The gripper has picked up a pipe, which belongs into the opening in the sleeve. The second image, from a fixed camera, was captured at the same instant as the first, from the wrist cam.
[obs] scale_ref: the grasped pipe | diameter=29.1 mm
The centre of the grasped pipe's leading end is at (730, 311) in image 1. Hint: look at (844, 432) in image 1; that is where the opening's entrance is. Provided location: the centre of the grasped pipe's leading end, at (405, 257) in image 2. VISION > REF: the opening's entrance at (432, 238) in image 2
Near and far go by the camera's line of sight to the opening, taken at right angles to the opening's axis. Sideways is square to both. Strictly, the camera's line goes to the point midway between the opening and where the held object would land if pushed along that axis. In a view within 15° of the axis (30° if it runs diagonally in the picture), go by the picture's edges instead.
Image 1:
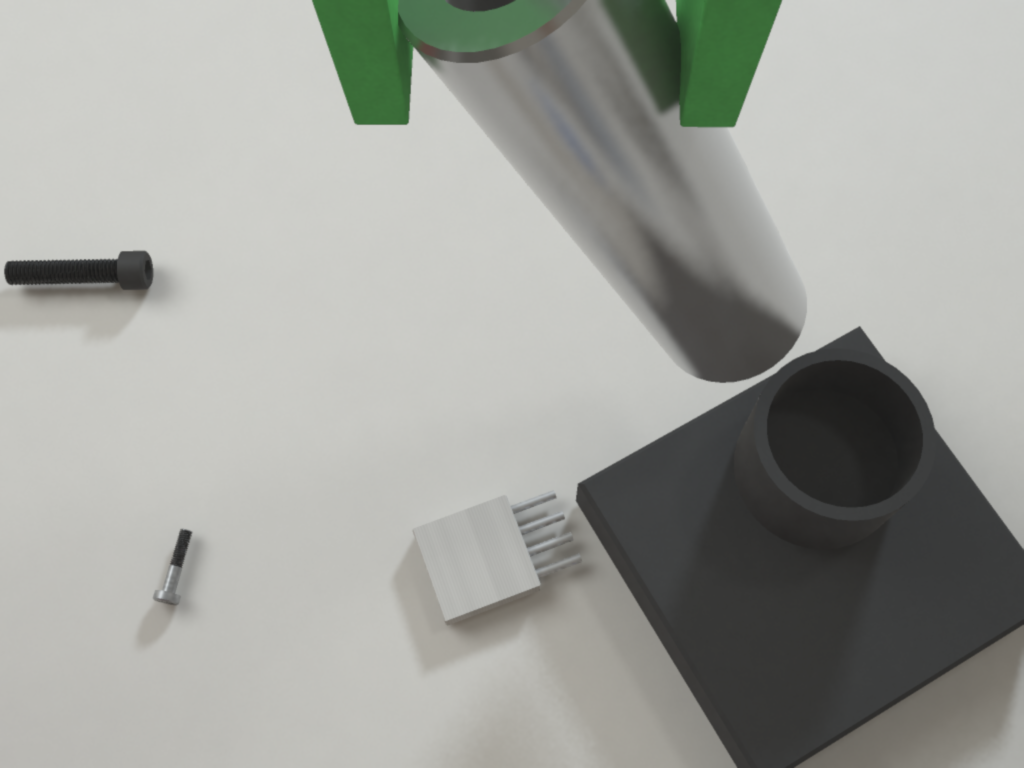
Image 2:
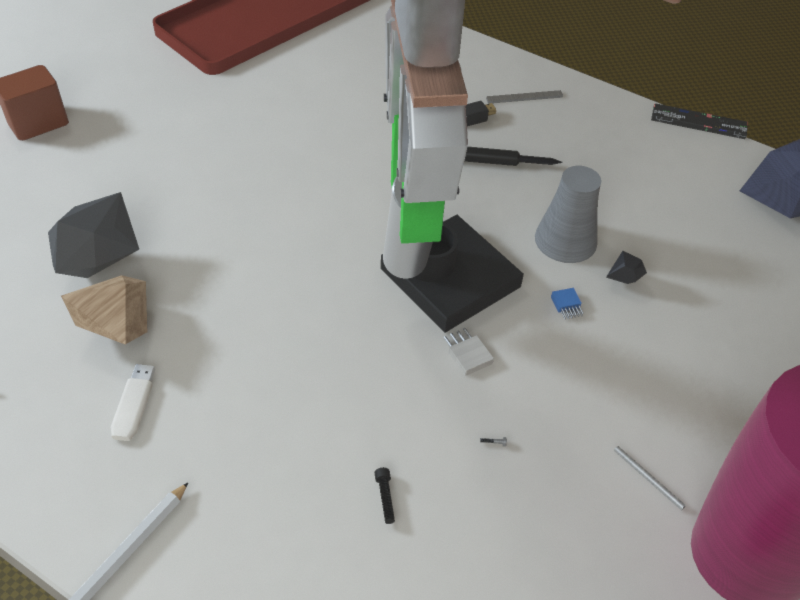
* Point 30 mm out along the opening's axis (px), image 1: (887, 376)
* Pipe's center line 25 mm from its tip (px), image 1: (694, 255)
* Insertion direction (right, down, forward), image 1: [0.02, 0.35, 0.94]
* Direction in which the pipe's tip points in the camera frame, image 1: [0.41, 0.34, 0.85]
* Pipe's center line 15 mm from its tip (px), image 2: (406, 249)
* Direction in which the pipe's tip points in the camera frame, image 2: [-0.06, 0.29, 0.95]
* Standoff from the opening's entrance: 7.5 mm
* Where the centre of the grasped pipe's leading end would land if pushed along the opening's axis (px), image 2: (404, 264)
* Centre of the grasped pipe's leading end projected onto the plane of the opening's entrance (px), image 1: (725, 327)

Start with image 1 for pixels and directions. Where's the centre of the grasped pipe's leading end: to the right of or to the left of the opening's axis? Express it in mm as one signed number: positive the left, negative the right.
29.7

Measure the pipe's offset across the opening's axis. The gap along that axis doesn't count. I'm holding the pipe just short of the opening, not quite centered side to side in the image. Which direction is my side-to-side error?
Leftward.

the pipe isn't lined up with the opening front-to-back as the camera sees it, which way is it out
back, away from the camera

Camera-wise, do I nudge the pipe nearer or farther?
nearer

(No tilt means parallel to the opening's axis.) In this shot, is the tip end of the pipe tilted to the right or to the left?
It's tilted to the right.

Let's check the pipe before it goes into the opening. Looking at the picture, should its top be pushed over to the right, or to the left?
Right
